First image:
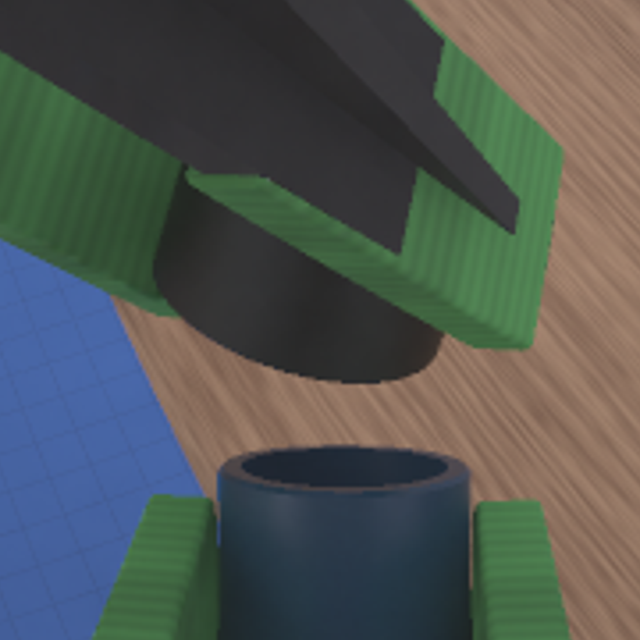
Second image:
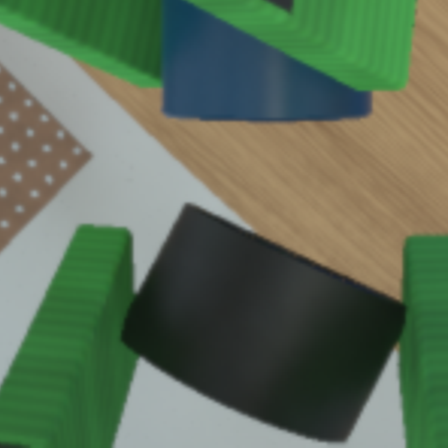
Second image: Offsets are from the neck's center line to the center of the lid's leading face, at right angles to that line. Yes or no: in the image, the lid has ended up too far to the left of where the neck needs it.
No
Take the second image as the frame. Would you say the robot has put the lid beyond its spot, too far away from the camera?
No
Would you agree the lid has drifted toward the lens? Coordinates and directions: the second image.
Yes
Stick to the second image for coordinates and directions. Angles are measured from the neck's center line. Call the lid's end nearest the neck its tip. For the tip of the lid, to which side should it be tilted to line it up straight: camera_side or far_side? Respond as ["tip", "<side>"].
["tip", "camera_side"]
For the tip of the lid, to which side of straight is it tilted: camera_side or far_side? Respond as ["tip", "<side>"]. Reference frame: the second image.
["tip", "far_side"]
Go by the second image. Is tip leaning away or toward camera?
away
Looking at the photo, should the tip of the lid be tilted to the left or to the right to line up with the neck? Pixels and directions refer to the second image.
To the left.
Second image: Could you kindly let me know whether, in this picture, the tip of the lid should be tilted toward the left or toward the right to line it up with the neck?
The tip should be tilted toward the left.
